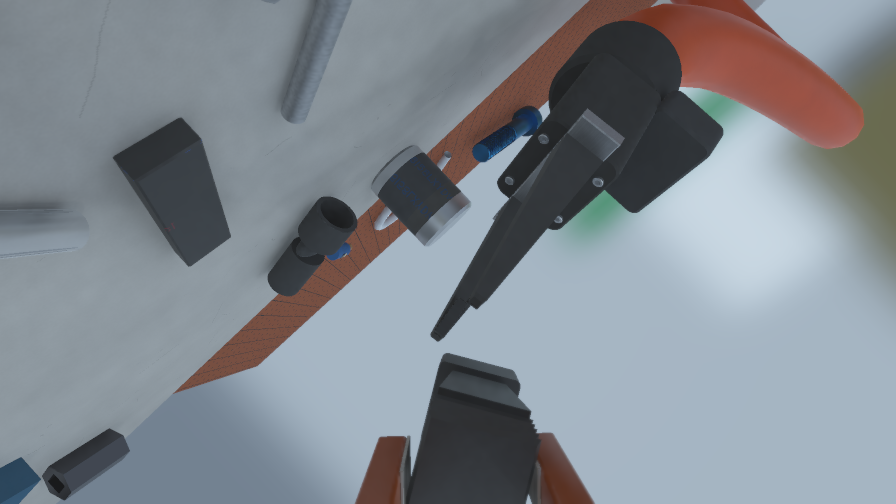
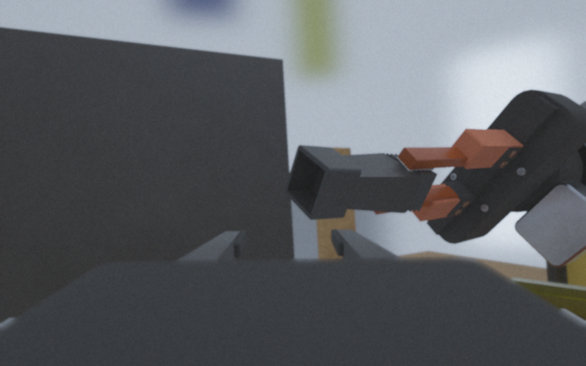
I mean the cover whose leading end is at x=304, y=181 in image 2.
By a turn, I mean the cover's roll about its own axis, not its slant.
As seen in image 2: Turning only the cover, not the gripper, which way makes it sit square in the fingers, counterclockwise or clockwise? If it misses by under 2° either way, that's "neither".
clockwise

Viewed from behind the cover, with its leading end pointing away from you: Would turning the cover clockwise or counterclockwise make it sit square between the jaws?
counterclockwise

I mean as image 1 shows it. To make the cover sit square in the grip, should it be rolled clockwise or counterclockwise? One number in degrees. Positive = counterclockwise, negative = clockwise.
16

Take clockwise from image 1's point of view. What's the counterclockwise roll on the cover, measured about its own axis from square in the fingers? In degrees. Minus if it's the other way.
-16
